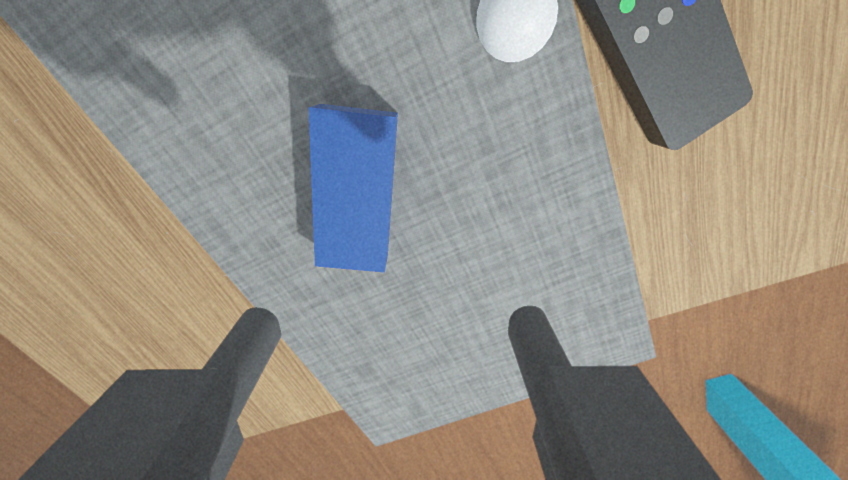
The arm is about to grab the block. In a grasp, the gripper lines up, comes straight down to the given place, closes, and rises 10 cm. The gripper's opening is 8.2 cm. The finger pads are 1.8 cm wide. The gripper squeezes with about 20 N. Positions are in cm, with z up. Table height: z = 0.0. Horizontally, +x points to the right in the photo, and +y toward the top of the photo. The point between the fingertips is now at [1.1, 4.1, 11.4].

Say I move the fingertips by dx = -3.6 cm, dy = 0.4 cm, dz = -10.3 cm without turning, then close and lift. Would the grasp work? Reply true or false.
true

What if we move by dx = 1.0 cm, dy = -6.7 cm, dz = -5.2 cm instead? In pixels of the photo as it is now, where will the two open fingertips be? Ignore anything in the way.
[352, 355] and [492, 354]

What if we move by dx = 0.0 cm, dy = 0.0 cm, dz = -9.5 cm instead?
[338, 221] and [472, 221]

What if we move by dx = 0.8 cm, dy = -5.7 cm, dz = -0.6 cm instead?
[327, 416] and [509, 415]

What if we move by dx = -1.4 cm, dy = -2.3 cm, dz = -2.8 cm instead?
[280, 325] and [457, 323]
